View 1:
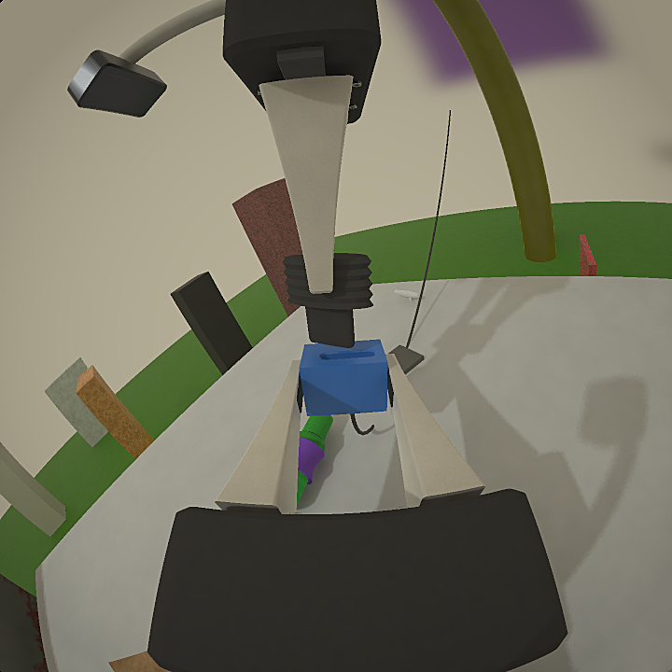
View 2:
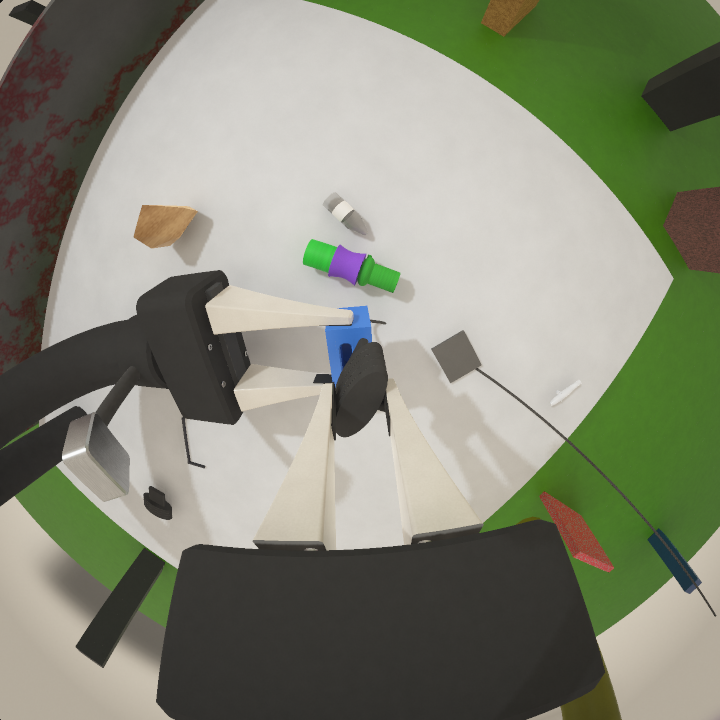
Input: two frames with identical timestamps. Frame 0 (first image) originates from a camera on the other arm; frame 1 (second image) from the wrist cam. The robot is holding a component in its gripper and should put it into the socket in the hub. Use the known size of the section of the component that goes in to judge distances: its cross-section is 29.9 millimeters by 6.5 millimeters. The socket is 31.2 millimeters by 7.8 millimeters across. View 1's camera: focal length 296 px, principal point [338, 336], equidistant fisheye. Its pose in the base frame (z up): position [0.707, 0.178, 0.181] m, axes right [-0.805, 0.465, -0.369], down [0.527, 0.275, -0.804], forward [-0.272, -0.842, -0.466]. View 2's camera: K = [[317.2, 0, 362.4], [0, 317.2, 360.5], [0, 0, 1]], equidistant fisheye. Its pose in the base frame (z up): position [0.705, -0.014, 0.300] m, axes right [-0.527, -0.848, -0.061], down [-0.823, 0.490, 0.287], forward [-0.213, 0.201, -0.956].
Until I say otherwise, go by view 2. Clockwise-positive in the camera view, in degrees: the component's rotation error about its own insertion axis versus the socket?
28°
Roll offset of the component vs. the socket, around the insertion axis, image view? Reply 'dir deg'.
cw 28
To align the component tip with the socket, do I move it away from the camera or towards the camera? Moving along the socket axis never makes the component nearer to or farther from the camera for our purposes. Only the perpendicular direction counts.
Away
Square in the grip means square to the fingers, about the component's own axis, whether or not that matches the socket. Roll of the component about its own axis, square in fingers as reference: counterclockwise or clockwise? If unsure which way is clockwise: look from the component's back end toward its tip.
Clockwise
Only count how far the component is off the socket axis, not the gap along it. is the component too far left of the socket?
no
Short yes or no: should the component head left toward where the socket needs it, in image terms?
Yes
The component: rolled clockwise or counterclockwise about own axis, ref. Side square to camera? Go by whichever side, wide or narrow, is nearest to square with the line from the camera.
Clockwise
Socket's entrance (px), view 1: [347, 354]
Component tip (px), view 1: [331, 342]
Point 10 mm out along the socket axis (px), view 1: [346, 338]
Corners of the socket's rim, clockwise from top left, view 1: [321, 353], [373, 349], [375, 355], [320, 359]
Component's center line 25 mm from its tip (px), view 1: [327, 302]
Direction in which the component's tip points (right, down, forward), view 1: [0.08, 0.91, 0.41]
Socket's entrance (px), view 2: [347, 363]
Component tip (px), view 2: [356, 355]
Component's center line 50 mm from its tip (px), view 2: [359, 406]
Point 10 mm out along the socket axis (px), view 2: [347, 371]
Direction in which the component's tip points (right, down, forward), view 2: [-0.05, -0.55, 0.83]
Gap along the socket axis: 5.0 mm
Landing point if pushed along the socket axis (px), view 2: [355, 351]
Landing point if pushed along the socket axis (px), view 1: [332, 350]
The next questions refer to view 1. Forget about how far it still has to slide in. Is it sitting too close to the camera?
No
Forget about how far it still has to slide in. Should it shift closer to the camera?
Yes
